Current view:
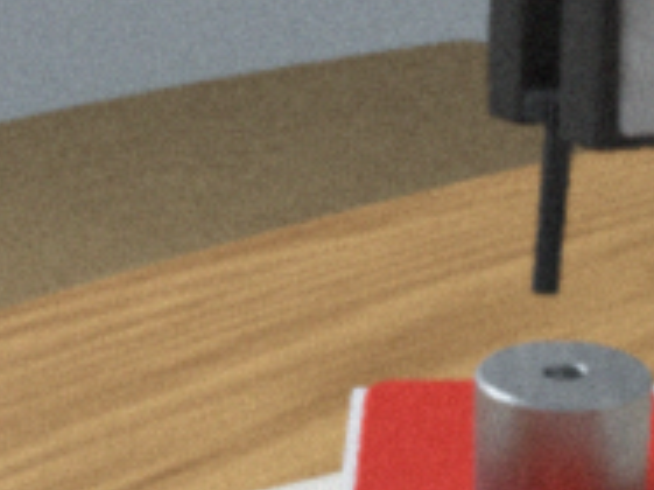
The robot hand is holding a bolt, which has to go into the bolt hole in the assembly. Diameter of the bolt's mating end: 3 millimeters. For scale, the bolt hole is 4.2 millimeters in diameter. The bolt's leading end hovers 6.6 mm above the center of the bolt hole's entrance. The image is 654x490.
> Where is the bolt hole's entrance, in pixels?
(564, 371)

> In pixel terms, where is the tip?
(545, 291)

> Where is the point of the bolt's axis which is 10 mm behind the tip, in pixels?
(553, 194)

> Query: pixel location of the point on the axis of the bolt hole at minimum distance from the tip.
(566, 307)

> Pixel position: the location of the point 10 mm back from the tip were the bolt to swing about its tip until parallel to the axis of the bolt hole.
(547, 194)

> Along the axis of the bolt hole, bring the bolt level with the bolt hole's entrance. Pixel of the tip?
(543, 353)

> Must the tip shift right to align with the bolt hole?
Yes

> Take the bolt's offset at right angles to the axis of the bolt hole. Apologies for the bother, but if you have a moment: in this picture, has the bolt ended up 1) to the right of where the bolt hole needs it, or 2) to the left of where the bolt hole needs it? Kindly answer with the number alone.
2

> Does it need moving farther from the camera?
No.

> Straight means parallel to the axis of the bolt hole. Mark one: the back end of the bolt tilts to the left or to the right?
right

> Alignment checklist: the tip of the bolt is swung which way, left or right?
left
